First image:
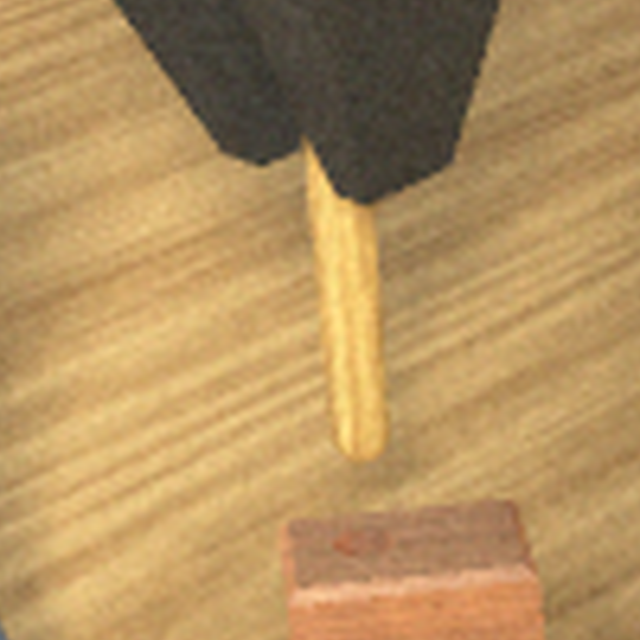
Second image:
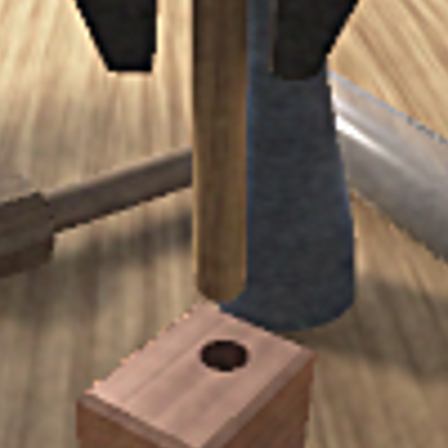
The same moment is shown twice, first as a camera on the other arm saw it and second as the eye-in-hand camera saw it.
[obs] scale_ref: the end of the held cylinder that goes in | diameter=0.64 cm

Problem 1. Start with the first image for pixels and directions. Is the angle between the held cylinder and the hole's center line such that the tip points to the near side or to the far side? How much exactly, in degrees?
1 deg to the far side
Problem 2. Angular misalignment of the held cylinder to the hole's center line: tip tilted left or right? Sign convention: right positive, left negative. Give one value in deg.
-2
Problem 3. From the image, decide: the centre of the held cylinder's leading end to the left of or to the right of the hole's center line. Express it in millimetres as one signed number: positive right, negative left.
1.0
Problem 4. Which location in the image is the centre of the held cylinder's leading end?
[362, 459]
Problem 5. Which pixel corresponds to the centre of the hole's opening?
[363, 543]
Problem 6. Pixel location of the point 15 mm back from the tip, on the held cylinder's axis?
[351, 324]
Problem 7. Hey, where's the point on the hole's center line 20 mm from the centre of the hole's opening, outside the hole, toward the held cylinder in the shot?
[342, 367]
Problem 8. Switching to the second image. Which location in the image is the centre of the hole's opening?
[224, 355]
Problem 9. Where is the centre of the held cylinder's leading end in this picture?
[219, 297]
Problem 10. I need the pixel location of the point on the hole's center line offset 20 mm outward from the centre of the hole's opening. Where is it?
[230, 228]
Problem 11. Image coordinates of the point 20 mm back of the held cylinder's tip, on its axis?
[219, 160]
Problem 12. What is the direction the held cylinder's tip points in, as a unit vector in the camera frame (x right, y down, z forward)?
[0.00, 0.94, 0.35]
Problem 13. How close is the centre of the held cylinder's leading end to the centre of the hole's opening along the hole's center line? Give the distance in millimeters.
9.9 mm
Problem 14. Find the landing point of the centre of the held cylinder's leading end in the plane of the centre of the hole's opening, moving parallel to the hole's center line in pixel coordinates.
[216, 357]
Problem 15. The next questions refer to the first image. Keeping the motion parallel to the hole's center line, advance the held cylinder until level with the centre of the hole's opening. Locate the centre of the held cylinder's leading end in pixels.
[372, 544]
